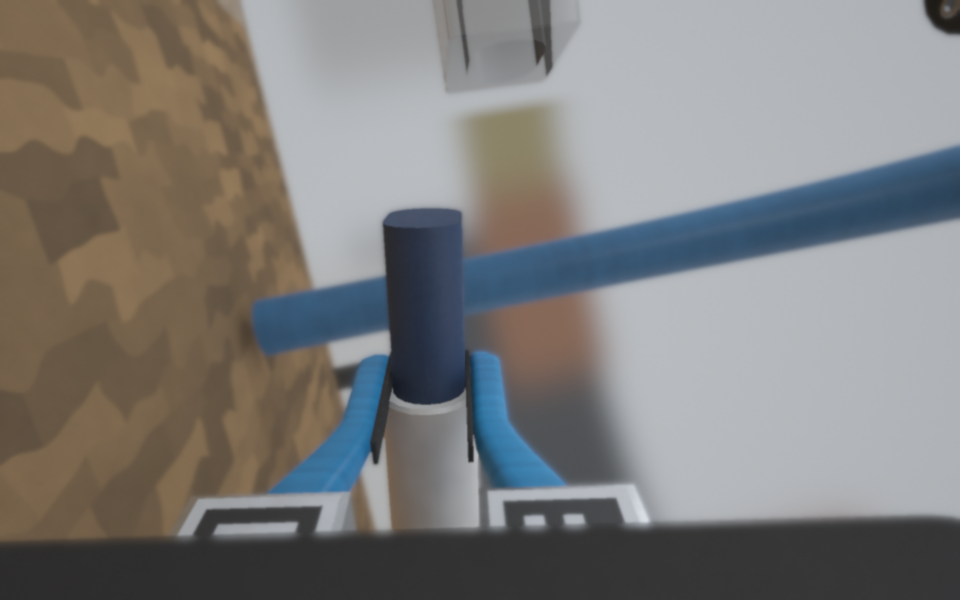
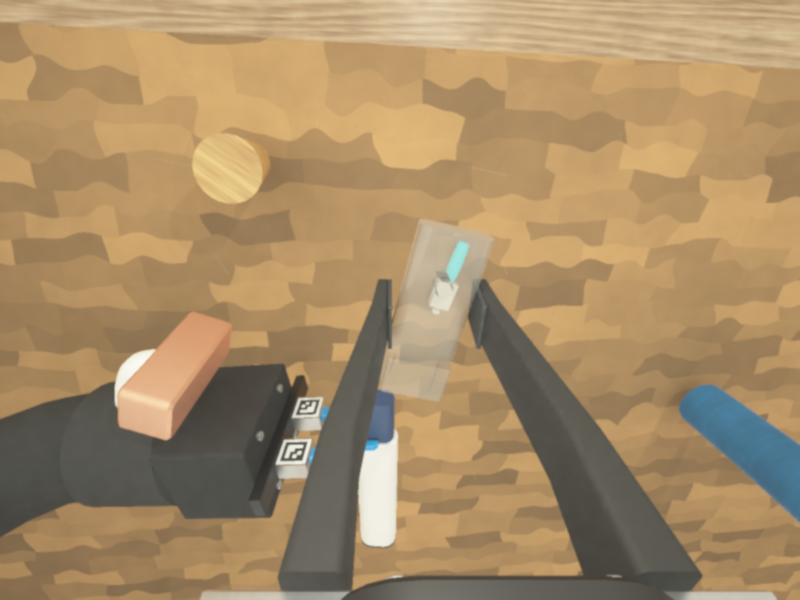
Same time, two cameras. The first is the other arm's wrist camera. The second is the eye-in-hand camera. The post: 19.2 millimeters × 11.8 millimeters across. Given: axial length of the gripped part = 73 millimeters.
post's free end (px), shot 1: (423,216)
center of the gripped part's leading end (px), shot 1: (504,63)
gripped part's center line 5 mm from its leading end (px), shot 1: (500,33)
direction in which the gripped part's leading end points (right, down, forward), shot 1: [0.14, 0.99, 0.10]
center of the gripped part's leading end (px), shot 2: (408,383)
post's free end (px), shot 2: (375,397)
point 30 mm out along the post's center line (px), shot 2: (375,350)
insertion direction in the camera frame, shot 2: [0.00, 0.86, 0.50]
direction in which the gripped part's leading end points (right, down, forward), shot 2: [-0.23, 0.89, 0.39]
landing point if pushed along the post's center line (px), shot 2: (407,419)
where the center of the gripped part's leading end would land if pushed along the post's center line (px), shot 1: (503,200)
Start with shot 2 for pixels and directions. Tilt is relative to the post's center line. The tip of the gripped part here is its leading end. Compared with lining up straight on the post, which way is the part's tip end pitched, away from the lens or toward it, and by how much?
Toward the lens, 7°
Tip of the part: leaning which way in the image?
Left
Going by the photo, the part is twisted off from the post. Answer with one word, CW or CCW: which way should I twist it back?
CW
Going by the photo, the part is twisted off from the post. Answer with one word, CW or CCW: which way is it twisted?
CCW
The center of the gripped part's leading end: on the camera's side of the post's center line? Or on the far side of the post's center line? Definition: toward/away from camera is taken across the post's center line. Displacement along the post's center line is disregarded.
camera's side
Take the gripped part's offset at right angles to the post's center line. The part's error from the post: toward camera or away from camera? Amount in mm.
Toward camera, 14 mm.
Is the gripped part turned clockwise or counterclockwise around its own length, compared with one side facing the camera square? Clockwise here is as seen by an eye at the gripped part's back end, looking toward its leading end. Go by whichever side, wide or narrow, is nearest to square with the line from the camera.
counterclockwise
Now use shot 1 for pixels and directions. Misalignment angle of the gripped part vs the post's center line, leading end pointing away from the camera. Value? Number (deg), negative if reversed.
-13
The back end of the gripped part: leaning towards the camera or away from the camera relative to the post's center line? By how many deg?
13 degrees away
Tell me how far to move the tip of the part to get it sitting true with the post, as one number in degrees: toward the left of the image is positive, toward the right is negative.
7°
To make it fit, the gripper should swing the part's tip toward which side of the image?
Left
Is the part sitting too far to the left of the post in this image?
No
